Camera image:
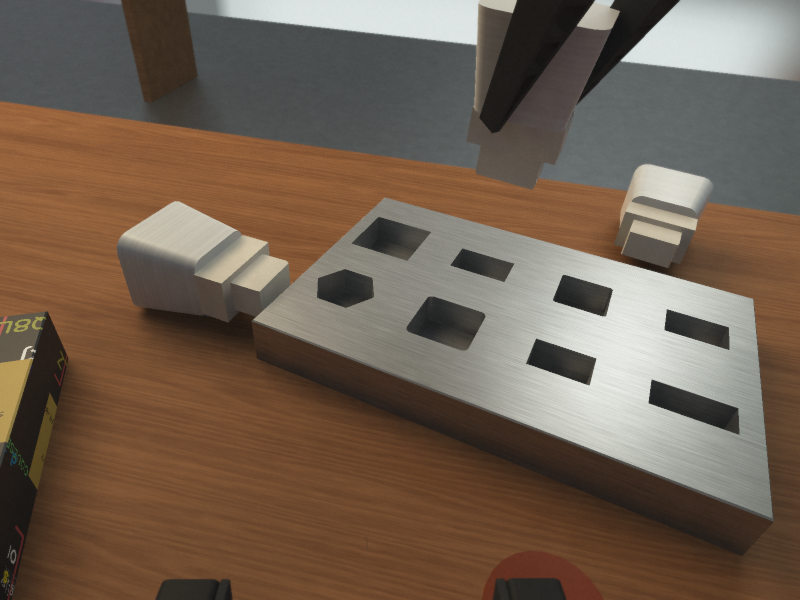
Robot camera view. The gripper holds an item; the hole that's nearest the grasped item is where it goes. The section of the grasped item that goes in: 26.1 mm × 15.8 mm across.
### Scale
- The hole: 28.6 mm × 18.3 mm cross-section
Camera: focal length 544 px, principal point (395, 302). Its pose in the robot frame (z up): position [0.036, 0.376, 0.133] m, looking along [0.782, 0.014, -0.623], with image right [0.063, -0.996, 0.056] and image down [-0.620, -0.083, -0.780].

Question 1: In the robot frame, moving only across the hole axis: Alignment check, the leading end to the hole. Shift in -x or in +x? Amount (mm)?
+x, 6 mm
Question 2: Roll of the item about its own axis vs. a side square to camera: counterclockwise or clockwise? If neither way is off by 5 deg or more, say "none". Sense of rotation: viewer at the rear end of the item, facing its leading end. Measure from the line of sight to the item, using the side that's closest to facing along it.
clockwise
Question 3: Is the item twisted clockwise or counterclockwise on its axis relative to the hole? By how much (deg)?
counterclockwise, 2 deg
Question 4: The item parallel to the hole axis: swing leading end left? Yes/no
no
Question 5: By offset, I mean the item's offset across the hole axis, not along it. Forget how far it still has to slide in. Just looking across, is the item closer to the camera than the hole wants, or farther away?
closer
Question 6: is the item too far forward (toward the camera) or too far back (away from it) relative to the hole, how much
too far forward, 5 mm
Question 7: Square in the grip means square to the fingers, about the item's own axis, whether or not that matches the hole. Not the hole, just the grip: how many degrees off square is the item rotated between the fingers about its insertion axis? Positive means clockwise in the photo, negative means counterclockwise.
-27°
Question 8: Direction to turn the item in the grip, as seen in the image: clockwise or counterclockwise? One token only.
clockwise
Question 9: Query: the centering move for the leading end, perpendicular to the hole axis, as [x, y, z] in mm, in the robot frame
[5.7, 2.7, 0.0]
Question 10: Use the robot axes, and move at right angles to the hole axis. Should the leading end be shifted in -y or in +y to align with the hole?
+y
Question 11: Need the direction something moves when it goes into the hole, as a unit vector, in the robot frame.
[0.00, 0.00, -1.00]
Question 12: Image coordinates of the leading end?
(507, 174)
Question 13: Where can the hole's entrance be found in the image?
(482, 264)
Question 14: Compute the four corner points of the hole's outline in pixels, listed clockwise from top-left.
(462, 248), (514, 263), (504, 282), (450, 265)
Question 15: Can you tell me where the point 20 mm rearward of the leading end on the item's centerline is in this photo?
(518, 131)
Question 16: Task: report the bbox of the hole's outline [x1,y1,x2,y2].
[450, 248, 514, 282]
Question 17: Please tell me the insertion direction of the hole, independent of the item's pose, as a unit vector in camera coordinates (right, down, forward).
[-0.06, 0.78, 0.62]
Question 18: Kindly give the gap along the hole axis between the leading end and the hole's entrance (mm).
53 mm
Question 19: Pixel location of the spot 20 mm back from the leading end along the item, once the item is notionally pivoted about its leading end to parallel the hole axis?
(516, 130)
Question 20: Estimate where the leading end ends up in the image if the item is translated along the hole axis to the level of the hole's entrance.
(488, 271)
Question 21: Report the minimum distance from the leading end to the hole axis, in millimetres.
6 mm
